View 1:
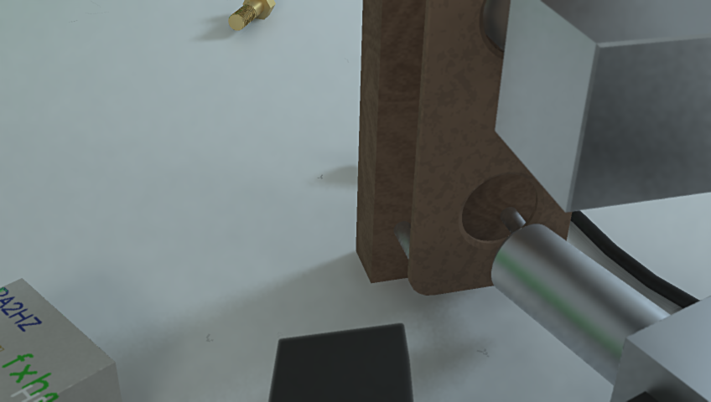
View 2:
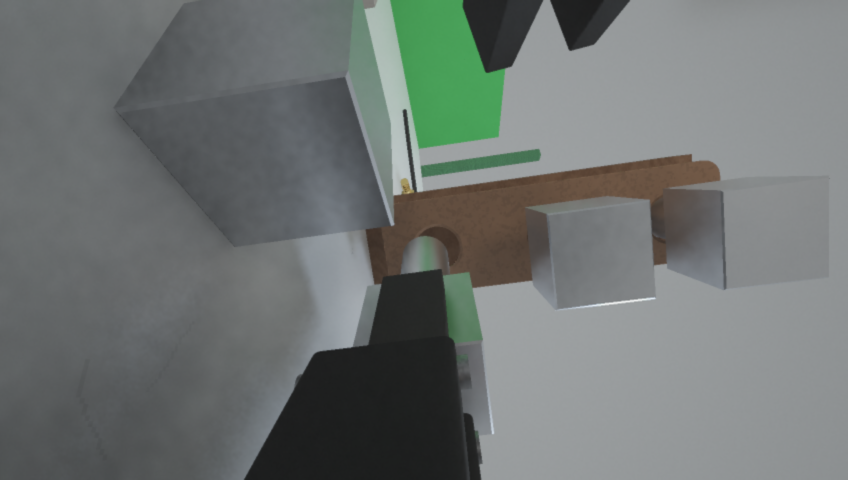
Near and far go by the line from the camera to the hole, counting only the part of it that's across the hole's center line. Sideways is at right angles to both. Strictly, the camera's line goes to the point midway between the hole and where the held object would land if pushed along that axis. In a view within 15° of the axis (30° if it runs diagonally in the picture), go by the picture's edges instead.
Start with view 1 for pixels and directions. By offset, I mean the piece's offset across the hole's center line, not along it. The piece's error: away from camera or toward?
Away from the camera.
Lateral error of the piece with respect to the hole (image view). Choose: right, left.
Left
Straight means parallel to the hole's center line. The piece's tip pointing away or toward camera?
toward
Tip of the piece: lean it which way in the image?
Right
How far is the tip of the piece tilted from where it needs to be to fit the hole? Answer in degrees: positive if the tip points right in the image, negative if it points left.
-14°
